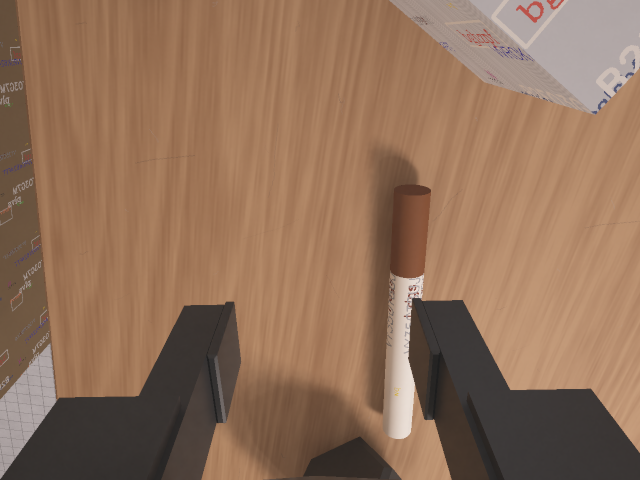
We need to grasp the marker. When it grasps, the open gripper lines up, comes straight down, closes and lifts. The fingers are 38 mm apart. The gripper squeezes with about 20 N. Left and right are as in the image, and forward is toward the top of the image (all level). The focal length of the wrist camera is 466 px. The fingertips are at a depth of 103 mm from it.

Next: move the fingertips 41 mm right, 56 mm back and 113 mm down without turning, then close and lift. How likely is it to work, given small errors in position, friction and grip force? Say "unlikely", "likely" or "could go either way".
likely
